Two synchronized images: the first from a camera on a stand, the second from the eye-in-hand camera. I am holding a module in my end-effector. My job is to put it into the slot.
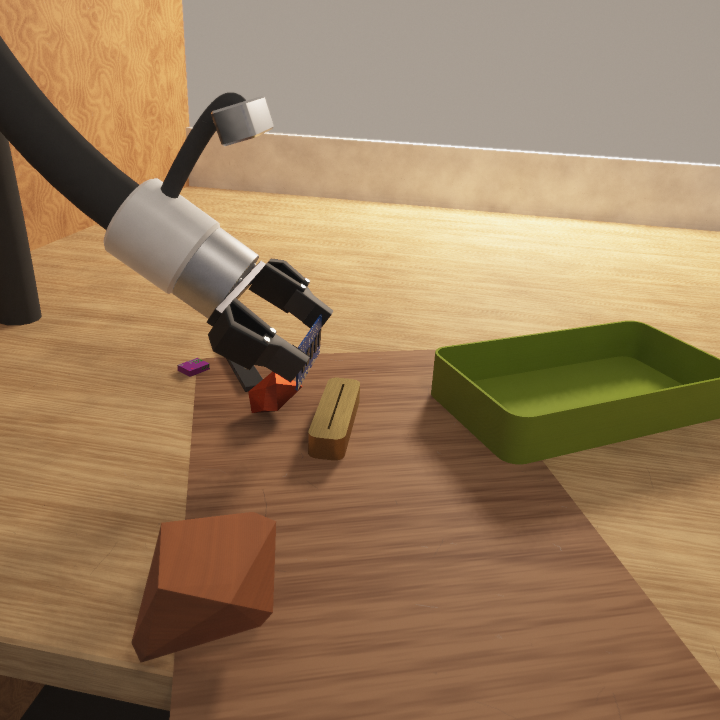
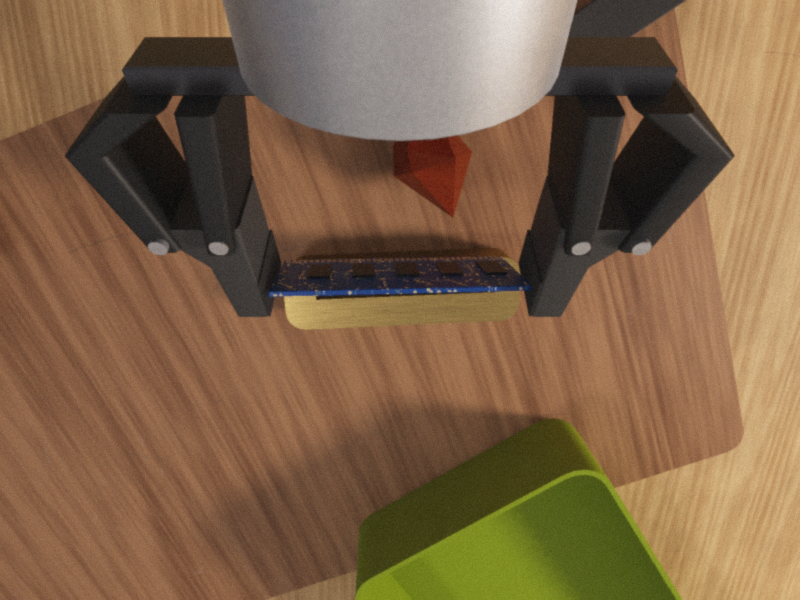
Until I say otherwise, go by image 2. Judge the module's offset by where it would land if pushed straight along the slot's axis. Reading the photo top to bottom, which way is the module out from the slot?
Toward the top
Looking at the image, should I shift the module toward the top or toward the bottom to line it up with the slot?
Shift it toward the bottom of the image.
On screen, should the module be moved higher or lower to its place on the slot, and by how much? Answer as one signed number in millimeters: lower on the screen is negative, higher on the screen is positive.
-22.8 mm
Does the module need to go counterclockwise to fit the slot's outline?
Yes
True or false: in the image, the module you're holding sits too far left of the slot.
True
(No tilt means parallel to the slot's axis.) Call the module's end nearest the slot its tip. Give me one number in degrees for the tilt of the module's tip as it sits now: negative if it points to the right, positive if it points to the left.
+2°
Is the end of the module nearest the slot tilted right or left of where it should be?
left
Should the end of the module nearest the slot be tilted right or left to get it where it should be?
right
